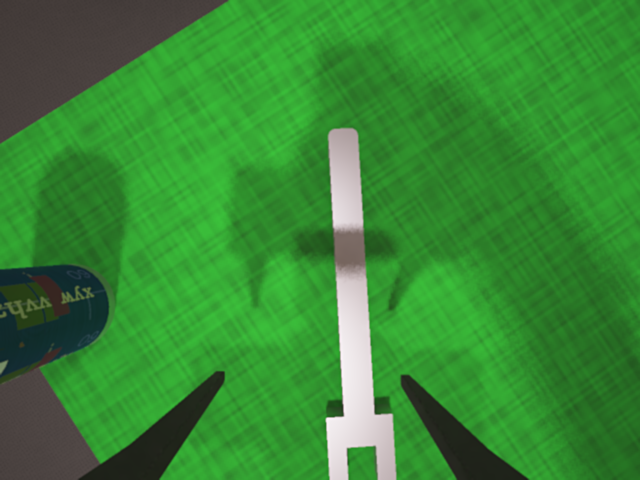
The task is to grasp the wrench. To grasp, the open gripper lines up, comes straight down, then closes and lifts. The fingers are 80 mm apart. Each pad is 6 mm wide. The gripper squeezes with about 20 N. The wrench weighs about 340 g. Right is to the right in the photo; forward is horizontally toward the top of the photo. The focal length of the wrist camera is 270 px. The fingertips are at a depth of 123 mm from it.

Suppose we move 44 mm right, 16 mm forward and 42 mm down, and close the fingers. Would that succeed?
Yes.

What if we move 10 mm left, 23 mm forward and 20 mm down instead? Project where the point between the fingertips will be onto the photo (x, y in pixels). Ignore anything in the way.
[295, 316]

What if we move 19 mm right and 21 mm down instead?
[349, 358]

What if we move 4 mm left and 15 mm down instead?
[306, 364]

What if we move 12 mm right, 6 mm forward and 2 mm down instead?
[338, 363]

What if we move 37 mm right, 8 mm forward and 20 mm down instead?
[383, 343]

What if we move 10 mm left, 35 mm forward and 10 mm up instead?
[289, 305]
